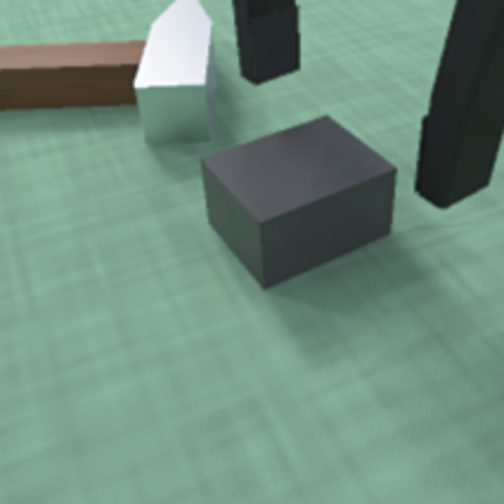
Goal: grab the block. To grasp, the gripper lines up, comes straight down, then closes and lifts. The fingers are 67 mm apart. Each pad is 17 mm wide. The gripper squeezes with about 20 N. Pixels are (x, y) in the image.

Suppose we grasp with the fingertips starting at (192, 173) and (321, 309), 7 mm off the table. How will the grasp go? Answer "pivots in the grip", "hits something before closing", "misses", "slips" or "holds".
holds
